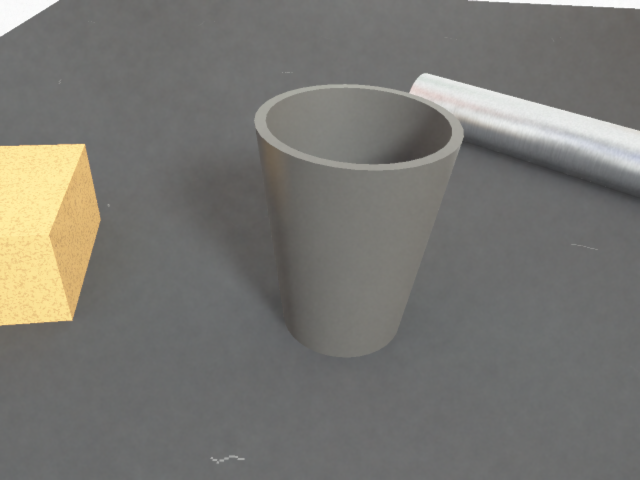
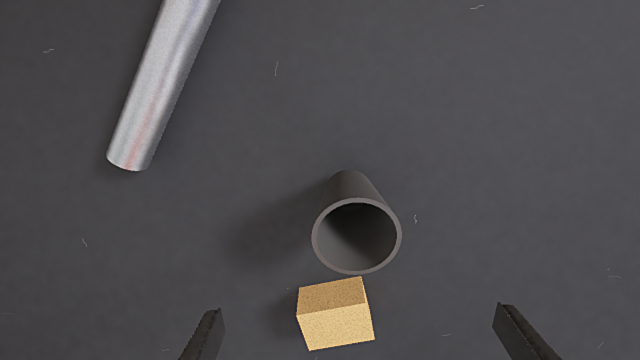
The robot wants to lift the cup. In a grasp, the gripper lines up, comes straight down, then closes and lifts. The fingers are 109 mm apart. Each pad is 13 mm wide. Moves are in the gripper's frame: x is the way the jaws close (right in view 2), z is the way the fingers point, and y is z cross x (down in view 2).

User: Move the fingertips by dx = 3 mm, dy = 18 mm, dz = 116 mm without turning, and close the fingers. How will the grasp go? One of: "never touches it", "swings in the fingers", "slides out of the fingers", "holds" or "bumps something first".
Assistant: holds

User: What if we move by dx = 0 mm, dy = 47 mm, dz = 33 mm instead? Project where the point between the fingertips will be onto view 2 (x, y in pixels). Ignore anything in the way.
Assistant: (350, 333)

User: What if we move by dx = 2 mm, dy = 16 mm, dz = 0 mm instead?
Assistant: (360, 345)

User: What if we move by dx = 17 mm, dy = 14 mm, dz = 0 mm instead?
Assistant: (396, 341)

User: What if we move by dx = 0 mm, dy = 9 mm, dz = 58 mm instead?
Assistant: (347, 251)

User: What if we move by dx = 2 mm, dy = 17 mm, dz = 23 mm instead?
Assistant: (356, 306)

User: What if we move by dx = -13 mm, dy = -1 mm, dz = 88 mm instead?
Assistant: (325, 212)

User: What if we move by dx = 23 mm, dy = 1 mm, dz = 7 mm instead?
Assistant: (409, 303)
